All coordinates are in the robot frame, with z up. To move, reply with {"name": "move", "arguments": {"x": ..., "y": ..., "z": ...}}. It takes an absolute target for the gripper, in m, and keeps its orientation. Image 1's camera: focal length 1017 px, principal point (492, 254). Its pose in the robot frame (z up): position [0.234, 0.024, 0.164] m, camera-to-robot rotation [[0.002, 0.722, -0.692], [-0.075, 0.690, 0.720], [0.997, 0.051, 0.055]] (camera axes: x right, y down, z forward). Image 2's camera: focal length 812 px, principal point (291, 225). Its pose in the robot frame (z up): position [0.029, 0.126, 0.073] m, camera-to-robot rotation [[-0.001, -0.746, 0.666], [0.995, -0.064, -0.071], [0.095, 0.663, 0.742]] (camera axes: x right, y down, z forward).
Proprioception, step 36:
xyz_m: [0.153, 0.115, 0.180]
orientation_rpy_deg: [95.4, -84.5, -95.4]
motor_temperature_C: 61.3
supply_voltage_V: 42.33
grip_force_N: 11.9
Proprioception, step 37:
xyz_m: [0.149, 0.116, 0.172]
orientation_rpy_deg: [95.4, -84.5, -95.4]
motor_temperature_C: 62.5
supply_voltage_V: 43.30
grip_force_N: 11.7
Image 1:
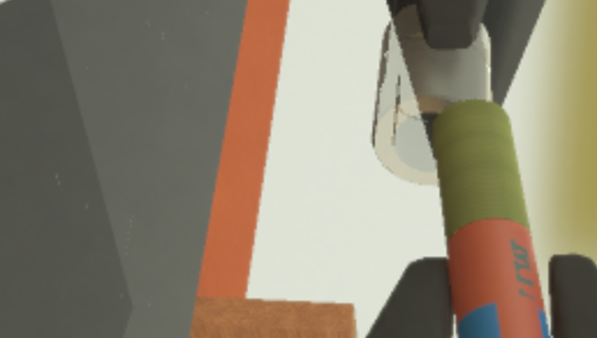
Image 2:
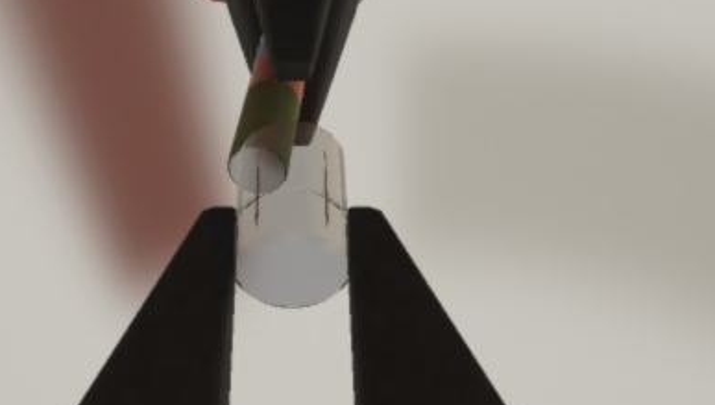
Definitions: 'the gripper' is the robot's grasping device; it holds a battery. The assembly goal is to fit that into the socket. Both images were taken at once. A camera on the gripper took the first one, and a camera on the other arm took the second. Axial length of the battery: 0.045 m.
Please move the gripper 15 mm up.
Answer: {"name": "move", "arguments": {"x": 0.149, "y": 0.116, "z": 0.187}}
